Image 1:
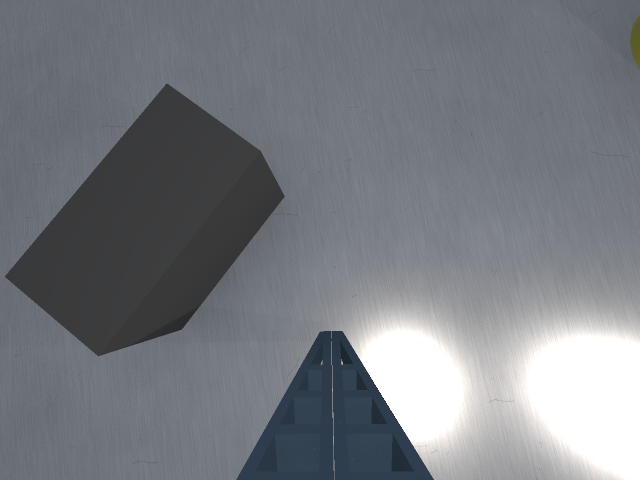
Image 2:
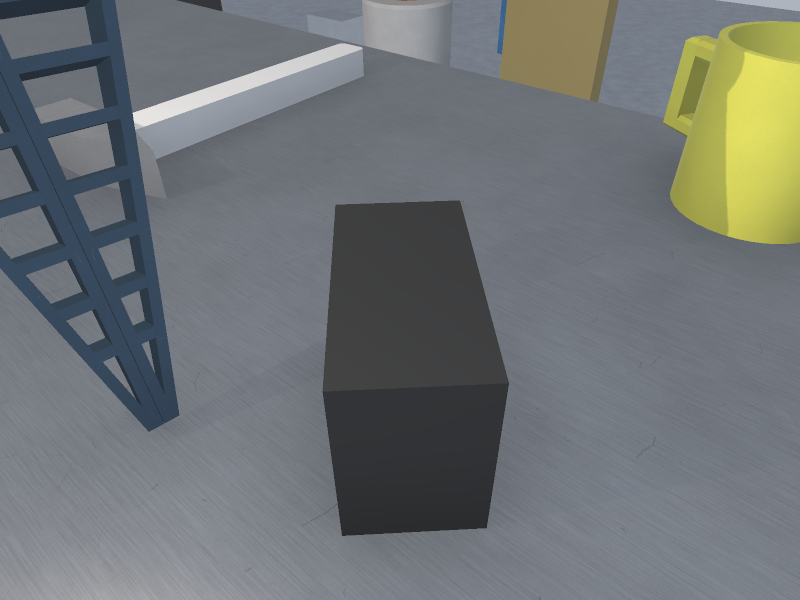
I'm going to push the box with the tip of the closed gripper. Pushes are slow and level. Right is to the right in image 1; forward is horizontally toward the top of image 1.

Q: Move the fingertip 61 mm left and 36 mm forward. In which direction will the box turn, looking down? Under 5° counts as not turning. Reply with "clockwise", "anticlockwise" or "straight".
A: clockwise

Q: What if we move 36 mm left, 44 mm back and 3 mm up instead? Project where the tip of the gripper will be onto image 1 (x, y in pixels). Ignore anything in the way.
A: (246, 448)

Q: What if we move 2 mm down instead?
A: (331, 338)
